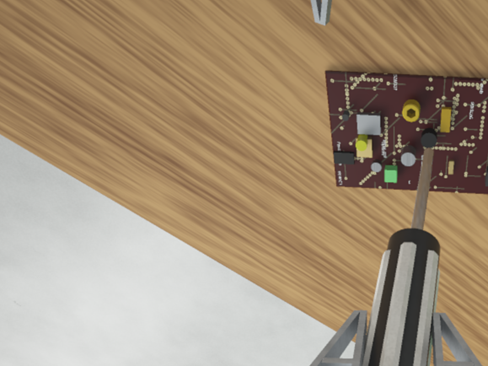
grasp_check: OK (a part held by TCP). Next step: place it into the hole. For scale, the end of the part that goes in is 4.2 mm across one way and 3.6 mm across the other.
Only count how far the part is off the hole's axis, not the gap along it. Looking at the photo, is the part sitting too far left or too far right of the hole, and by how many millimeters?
Too far right, 9.0 mm

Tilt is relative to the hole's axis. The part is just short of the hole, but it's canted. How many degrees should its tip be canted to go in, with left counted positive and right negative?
+3°

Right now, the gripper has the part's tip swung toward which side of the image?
Right

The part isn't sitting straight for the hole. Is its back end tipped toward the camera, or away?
Away

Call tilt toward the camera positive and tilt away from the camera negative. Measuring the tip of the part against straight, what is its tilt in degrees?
+10°

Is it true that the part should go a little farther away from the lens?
Yes

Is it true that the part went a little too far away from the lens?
No

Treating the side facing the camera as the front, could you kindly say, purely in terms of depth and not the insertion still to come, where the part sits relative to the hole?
In front of it
